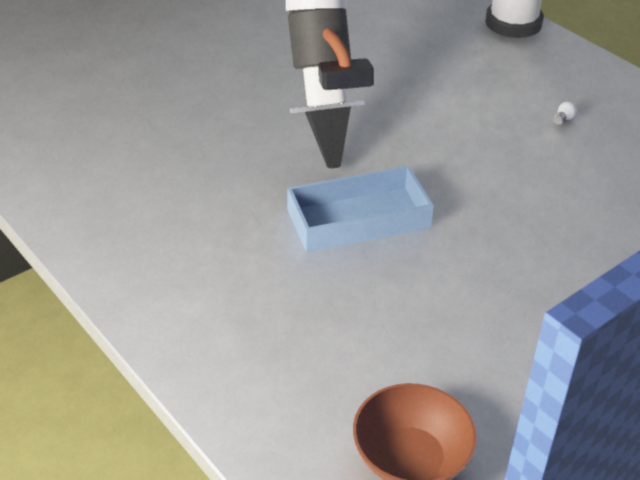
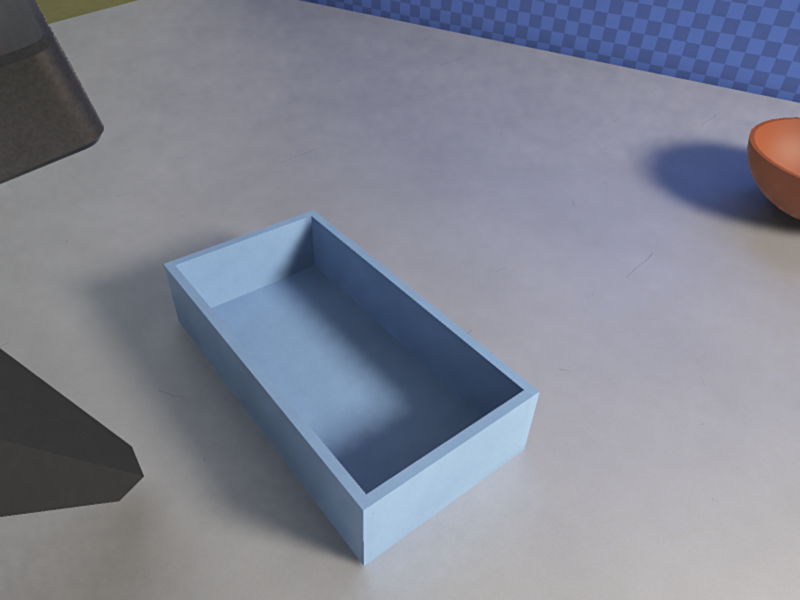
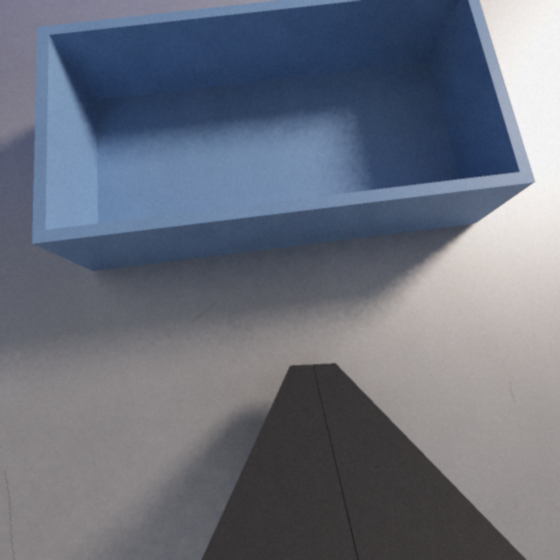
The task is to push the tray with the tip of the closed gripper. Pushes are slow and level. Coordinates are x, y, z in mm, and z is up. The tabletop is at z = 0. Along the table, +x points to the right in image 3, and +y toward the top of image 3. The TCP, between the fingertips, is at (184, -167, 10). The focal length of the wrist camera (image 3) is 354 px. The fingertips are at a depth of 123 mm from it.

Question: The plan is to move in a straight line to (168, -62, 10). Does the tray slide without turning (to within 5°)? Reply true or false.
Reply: true

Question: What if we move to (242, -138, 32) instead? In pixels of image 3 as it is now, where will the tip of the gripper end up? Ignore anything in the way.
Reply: (507, 282)

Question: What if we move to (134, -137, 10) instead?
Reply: (174, 293)

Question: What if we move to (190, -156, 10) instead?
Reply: (330, 345)
